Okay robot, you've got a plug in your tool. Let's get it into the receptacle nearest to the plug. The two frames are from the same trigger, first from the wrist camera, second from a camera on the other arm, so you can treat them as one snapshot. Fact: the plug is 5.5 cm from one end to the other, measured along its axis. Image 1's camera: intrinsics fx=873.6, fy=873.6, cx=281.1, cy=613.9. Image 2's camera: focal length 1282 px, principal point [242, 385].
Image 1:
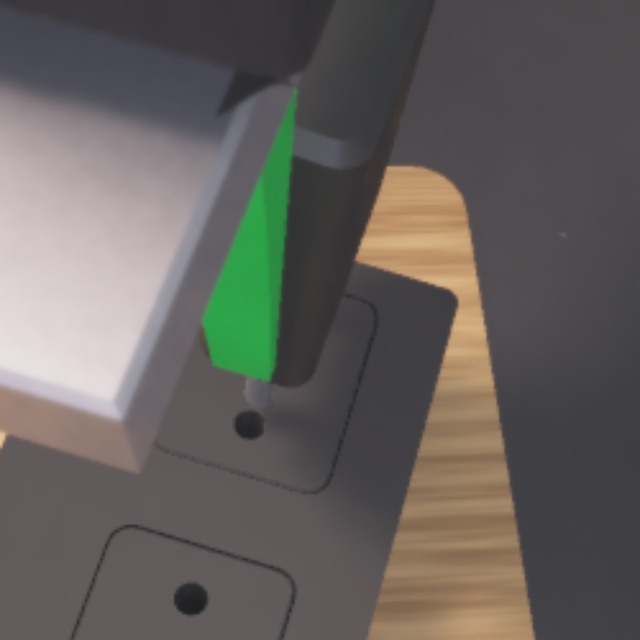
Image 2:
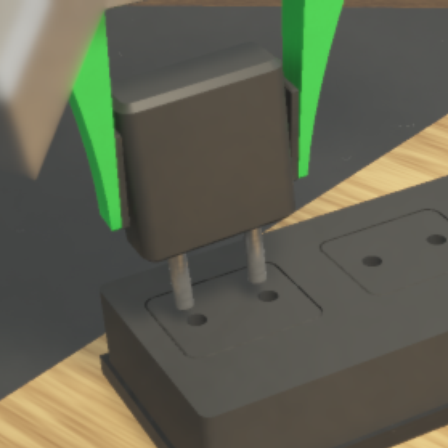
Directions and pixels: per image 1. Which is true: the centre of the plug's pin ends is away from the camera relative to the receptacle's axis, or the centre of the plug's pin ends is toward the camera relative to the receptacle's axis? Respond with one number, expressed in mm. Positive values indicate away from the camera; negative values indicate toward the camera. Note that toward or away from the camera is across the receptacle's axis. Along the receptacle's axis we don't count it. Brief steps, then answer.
Image 1: lower end at [278, 345], receptacle at [267, 372]
Image 2: lower end at [221, 293], receptacle at [232, 307]
Let g be the gap along the axis, d the offset away from image 1's camera, and s the offset to the right in image 1
s ≈ 1.2 mm
In image 1 it looks 4.2 mm out along the axis: 0.51 g + 0.86 d - 0.01 s = 4.2
In image 2 it looks 3.6 mm out along the axis: 0.82 g - 0.33 d + 0.46 s = 3.6
Solving: g = 4.6 mm, d = 2.2 mm
Final answer: +2.2

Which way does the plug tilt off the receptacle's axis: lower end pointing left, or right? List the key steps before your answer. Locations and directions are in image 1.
Lower end at [278, 345]
50 mm back along its center line: [335, 42]
If it were straight, that would be at [314, 56]
The difference has a component of 18.7 px right
At about 10.29 px/mm, that's 18.7 / 10.29 = 1.8 mm
Its upper end leans asin(1.8 / 50) = 2° that way, so its lower end points left
Final answer: Left

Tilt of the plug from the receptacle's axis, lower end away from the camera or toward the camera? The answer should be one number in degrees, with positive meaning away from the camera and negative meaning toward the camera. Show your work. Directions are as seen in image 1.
Lower end at [278, 345]
50 mm back along its center line: [335, 42]
If it were straight, that would be at [314, 56]
The difference has a component of 17.6 px away from the camera
At about 8.12 px/mm, that's 17.6 / 8.12 = 2.2 mm
Its upper end leans asin(2.2 / 50) = 3° that way, so its lower end points toward the camera
Final answer: -3

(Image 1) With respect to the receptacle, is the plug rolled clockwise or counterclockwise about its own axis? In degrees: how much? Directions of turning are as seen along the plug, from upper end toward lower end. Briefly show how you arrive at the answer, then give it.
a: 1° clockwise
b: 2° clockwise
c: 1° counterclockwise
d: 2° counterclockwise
Across its lower end, its midline runs from [265, 340] to [291, 349]
Matched to the receptacle, that would run from [265, 341] to [291, 349]
So it's rolled about 2° clockwise
Final answer: b
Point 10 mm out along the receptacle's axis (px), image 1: [271, 336]
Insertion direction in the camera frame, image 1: [-0.07, 0.26, 0.96]
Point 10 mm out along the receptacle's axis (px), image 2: [230, 272]
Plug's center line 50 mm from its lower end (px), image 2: [193, 96]
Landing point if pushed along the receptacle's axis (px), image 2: [222, 309]
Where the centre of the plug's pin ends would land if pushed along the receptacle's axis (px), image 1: [276, 361]

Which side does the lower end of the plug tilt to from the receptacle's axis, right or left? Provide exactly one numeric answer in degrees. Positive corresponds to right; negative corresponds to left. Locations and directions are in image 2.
+3
